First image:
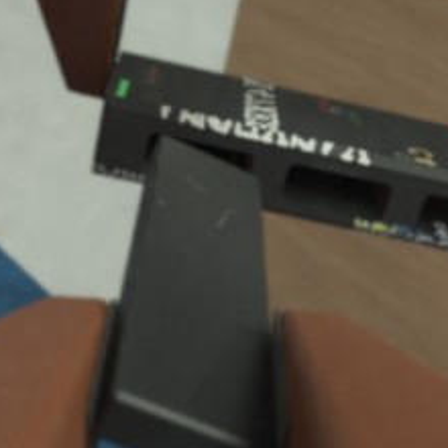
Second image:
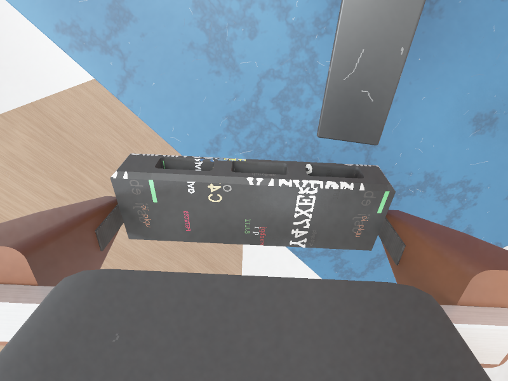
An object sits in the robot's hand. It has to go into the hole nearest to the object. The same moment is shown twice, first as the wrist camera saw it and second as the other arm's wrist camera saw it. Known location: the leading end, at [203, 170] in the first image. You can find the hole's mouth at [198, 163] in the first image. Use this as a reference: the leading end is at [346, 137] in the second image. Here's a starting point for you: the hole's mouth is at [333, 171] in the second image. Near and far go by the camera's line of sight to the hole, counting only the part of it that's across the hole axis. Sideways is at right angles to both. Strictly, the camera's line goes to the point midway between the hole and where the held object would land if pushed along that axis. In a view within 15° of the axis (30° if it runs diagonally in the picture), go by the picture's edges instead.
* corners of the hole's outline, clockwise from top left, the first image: [149, 130], [256, 154], [246, 194], [141, 171]
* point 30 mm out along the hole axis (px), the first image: [193, 232]
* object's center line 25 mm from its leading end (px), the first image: [199, 235]
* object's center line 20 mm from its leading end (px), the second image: [362, 72]
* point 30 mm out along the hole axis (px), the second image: [353, 88]
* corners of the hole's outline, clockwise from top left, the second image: [304, 163], [358, 166], [365, 178], [307, 175]
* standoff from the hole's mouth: 16 mm
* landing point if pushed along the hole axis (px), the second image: [336, 178]
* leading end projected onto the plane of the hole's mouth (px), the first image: [205, 139]
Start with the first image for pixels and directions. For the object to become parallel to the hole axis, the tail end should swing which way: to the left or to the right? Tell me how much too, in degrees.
0°
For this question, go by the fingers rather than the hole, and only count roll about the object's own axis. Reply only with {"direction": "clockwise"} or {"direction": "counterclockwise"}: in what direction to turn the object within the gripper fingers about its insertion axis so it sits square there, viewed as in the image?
{"direction": "counterclockwise"}
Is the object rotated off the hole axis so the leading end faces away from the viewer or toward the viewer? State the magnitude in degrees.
0°
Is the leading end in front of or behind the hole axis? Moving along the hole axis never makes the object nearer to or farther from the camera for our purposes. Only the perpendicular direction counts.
in front
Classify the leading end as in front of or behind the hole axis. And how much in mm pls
5 mm in front
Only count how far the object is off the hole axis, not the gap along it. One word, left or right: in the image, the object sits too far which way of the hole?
right
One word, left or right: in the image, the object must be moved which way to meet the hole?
left
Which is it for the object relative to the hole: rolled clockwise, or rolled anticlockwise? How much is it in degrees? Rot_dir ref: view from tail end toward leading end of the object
13° clockwise
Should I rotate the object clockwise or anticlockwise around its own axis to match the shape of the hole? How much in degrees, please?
13° anticlockwise
